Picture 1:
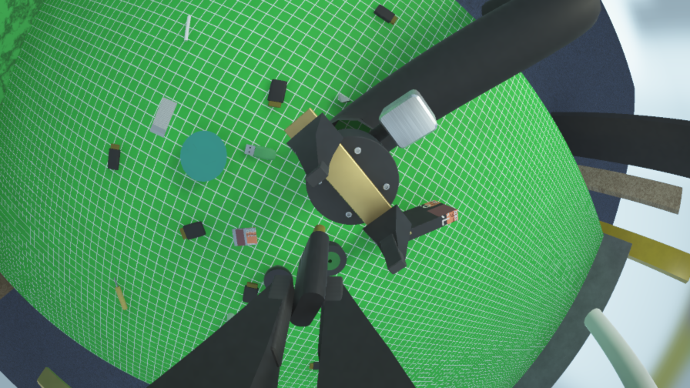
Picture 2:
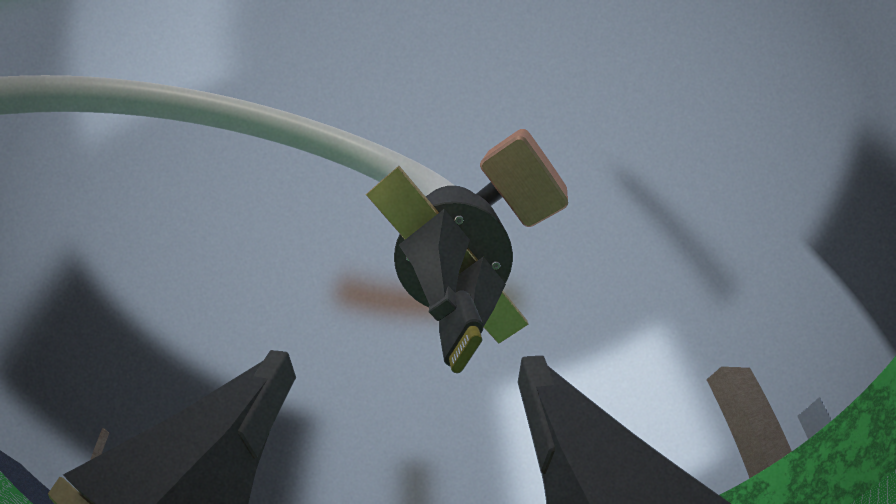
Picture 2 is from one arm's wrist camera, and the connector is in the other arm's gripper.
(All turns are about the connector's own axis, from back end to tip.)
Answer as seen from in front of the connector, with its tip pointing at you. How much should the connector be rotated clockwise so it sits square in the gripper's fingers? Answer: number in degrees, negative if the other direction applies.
22

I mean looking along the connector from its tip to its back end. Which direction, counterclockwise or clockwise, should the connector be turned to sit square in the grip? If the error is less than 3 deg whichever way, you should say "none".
clockwise

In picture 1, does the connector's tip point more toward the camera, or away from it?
away

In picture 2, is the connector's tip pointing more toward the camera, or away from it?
toward

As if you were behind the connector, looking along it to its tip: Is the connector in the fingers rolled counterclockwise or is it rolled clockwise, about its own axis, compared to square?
clockwise
